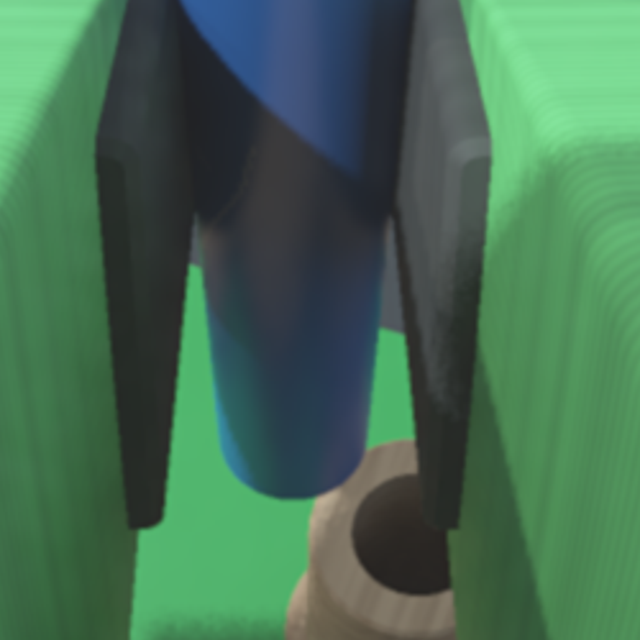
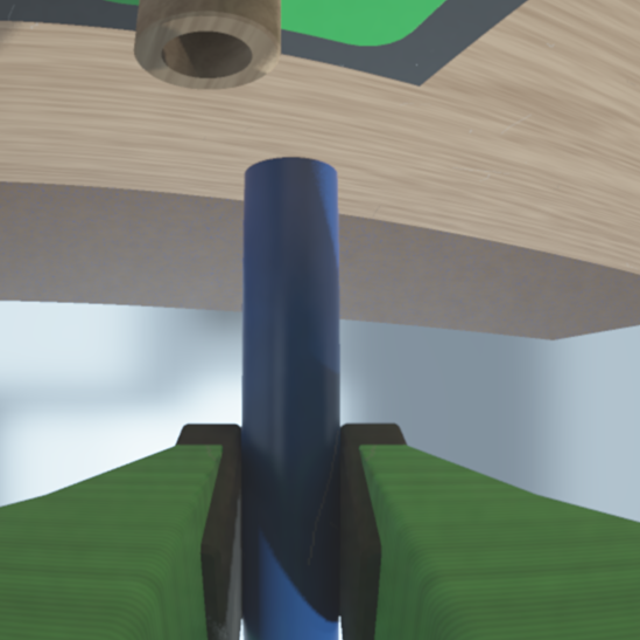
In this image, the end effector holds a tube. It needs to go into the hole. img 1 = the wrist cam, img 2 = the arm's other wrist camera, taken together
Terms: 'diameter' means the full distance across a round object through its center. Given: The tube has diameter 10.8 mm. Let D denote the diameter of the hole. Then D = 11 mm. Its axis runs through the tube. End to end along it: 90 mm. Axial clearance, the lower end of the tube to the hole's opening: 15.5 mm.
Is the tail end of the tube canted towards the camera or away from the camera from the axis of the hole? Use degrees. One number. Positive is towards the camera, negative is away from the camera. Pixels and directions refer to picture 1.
0
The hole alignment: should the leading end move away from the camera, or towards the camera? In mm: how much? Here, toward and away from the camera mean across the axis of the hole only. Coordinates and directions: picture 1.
1 mm towards
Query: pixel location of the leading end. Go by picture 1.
[293, 433]
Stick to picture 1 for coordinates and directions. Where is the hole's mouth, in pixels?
[419, 533]
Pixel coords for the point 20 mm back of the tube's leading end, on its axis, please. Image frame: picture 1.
[293, 298]
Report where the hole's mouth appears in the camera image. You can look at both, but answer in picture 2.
[206, 56]
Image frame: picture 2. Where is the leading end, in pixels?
[290, 175]
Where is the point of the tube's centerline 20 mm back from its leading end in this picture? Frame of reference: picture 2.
[290, 345]
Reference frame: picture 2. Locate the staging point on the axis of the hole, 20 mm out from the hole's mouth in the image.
[199, 206]
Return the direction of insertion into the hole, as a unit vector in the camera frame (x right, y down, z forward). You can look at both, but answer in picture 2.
[0.00, -1.00, 0.02]
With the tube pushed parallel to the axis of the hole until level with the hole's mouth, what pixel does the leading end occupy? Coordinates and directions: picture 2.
[290, 64]
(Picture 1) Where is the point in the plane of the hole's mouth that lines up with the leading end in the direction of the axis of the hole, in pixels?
[293, 509]
